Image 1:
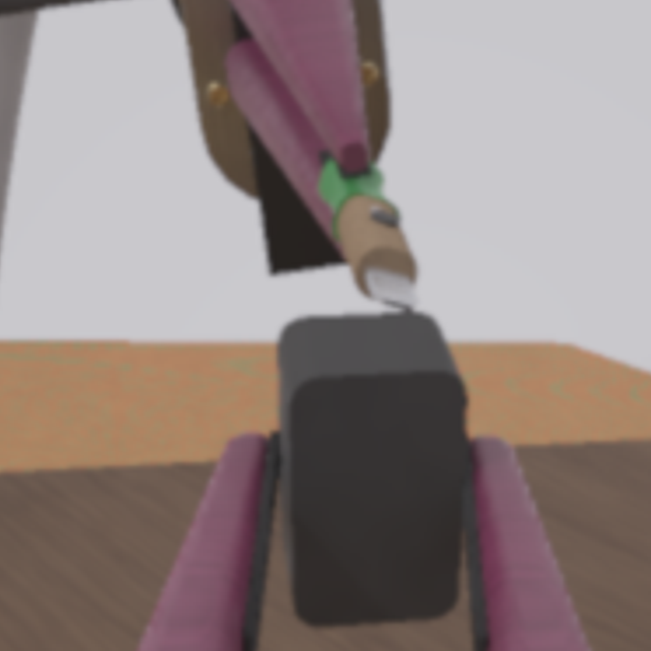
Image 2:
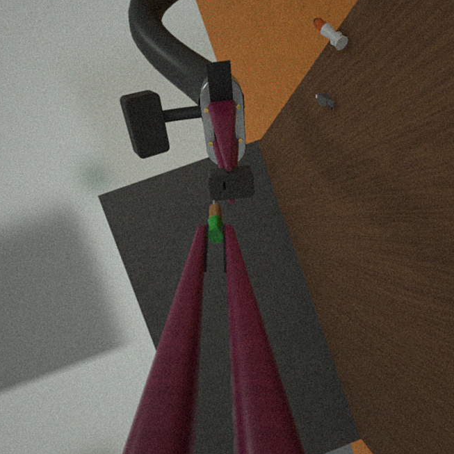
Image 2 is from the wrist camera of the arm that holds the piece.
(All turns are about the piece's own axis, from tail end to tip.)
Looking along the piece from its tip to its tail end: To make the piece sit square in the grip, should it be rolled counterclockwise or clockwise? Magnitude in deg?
counterclockwise, 25.3 degrees
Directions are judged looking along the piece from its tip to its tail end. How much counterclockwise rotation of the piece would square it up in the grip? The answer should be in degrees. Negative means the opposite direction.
+25.3
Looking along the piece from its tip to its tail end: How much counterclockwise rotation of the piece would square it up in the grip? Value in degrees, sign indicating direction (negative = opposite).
+25.3
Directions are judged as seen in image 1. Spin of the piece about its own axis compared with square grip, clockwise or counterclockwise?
clockwise
